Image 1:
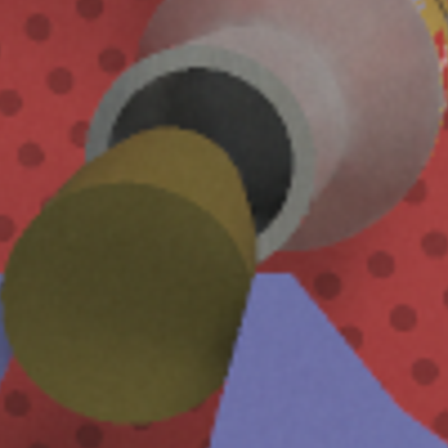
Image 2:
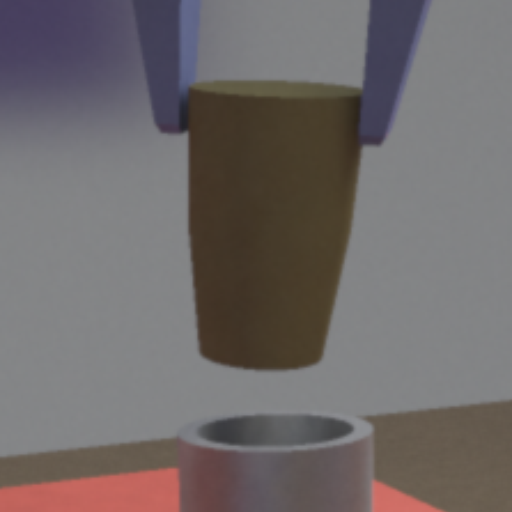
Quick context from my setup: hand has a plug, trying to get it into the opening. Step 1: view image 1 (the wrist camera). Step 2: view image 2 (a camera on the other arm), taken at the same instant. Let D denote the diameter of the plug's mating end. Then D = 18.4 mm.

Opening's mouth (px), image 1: (199, 162)
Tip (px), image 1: (168, 202)
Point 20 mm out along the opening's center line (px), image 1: (156, 195)
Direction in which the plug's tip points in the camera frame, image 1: [0.00, -0.19, 0.98]
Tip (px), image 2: (260, 353)
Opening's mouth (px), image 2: (274, 429)
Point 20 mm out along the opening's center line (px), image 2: (272, 260)
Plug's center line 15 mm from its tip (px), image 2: (269, 223)
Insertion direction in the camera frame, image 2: [0.05, 0.95, 0.31]
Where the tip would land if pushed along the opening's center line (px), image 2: (261, 433)
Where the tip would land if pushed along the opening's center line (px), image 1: (188, 185)
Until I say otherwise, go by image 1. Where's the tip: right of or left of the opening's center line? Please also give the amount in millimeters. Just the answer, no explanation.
1.1 mm left
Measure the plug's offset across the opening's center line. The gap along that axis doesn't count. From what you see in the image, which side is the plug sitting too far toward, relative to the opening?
The left
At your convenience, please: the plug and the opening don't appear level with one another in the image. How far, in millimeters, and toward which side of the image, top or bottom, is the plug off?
Toward the bottom, 2.4 mm
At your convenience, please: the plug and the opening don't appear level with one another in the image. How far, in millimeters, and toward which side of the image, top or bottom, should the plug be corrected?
Toward the top, 2.4 mm
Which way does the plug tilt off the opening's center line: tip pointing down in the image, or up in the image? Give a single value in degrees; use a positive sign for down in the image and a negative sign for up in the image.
-6
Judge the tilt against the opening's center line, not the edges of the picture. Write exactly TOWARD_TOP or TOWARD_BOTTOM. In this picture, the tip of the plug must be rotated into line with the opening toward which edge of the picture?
TOWARD_BOTTOM
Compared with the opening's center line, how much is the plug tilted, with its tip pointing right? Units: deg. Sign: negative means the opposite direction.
-6
